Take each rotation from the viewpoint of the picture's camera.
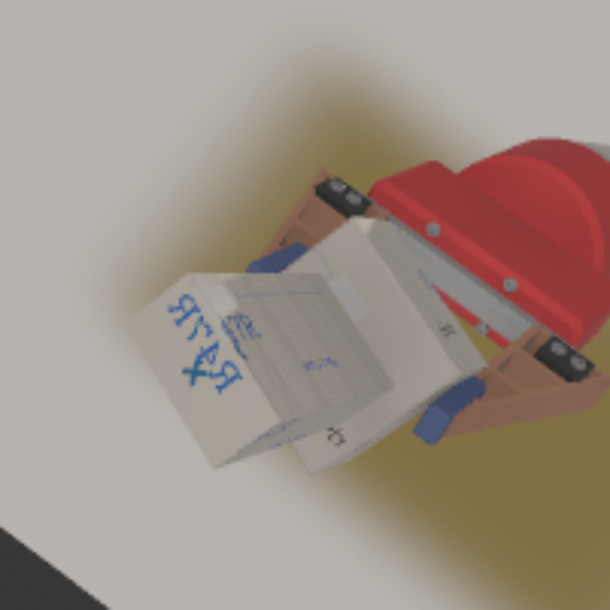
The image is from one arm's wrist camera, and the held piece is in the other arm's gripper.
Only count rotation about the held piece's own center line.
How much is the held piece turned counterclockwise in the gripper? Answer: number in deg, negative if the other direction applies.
-19

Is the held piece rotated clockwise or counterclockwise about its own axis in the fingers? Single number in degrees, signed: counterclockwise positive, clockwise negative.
-19
